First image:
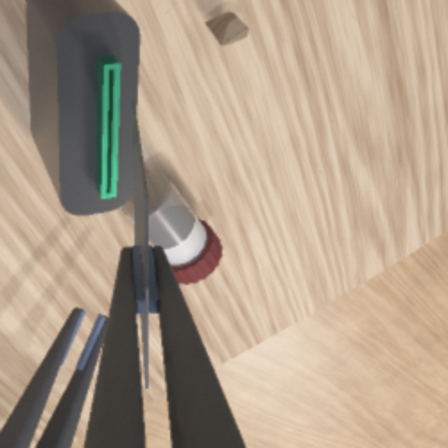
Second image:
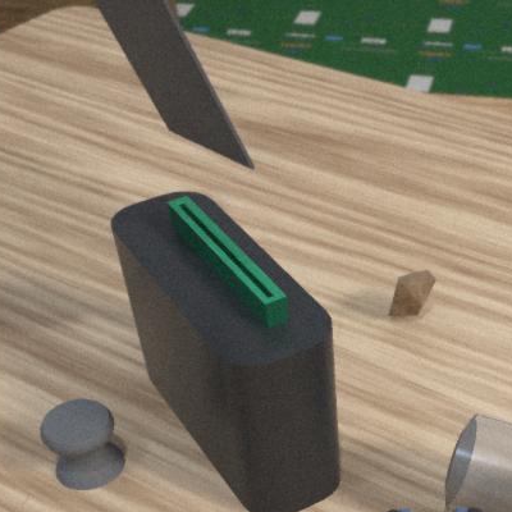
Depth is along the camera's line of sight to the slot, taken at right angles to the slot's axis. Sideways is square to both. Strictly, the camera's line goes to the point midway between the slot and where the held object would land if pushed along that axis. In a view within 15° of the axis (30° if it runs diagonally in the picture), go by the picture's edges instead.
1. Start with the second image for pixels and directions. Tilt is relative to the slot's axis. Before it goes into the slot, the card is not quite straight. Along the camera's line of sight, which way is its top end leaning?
Away from the camera
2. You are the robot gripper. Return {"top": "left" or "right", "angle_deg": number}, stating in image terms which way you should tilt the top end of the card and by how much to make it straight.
{"top": "right", "angle_deg": 20.8}
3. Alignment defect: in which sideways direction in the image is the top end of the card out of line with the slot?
Left
